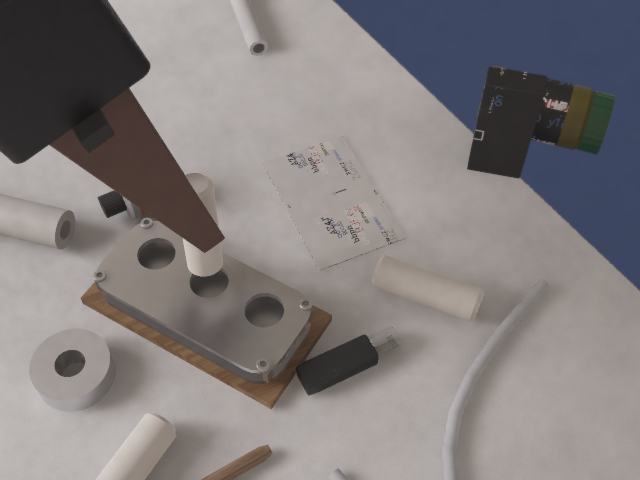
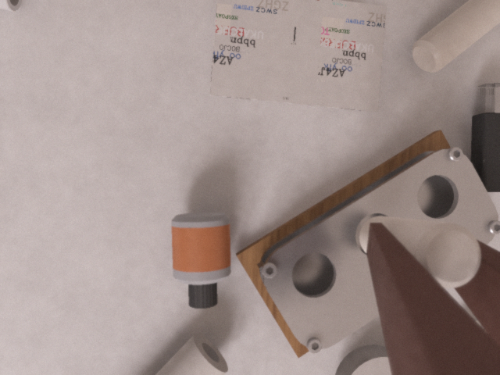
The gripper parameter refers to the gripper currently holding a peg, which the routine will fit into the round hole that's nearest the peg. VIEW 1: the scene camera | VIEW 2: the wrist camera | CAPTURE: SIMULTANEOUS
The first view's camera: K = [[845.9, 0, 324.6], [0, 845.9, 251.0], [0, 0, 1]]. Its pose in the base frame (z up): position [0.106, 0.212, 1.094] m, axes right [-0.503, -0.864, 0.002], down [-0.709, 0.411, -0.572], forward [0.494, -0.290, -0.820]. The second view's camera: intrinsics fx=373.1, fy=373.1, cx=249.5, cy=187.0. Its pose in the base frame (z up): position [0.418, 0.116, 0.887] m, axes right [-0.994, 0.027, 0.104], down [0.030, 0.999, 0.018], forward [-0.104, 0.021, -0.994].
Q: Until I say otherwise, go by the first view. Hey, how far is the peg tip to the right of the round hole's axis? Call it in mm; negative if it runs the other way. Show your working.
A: Leading end at (205, 265), round hole at (209, 281)
Gap along the axis ≈ 9.6 mm
Pushed straight in, it lands at (207, 275)
Its miss has a component of 0.3 px left
Scale that way ≈ 1.93 px/mm
Offset = 0.3 / 1.93 = 0.2 mm
So: -0.2
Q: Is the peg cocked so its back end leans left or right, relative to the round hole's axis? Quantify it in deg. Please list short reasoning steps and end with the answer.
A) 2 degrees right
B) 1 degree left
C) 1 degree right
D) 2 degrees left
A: Leading end at (205, 265)
50 mm back along its center line: (195, 195)
If it were straight, that would be at (193, 205)
The difference has a component of 3.4 px right
At about 2.15 px/mm, that's 3.4 / 2.15 = 1.6 mm
Its back end leans asin(1.6 / 50) = 2° that way, so its leading end points left
So: A
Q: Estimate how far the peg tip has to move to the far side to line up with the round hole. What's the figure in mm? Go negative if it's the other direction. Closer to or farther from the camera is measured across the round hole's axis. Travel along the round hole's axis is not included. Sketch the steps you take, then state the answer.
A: The first view: leading end at (205, 265), round hole at (209, 281)
The second view: leading end at (379, 237), round hole at (377, 235)
Let g be the gap along the axis, d the offset away from the first view's camera, and s the offset to the right in the first view
s ≈ -0.2 mm
In the first view it looks 8.3 mm out along the axis: 0.55 g + 0.83 d = 8.3
In the second view it looks 1.1 mm out along the axis: 0.44 g - 0.9 d - 0.06 s = 1.1
Solving: g = 9.7 mm, d = 3.5 mm
So: -3.5
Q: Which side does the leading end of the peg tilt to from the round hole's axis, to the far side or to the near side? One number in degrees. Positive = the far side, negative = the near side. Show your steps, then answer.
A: Leading end at (205, 265)
50 mm back along its center line: (195, 195)
If it were straight, that would be at (193, 205)
The difference has a component of 9.6 px to the far side
At about 1.66 px/mm, that's 9.6 / 1.66 = 5.8 mm
Its back end leans asin(5.8 / 50) = 7° that way, so its leading end points to the near side
So: -7
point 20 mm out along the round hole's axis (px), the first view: (204, 259)
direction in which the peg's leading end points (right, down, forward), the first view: [-0.01, 0.67, 0.75]
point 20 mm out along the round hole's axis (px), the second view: (399, 242)
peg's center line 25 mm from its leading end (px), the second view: (403, 243)
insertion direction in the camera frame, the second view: [-0.10, -0.02, 0.99]
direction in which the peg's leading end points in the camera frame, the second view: [0.00, 0.04, 1.00]
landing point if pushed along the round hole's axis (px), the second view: (369, 233)
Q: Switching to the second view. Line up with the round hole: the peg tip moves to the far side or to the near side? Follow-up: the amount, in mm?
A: 3.5 mm to the far side
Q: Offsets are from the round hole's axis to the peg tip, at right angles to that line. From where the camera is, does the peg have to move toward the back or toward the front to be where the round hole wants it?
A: back
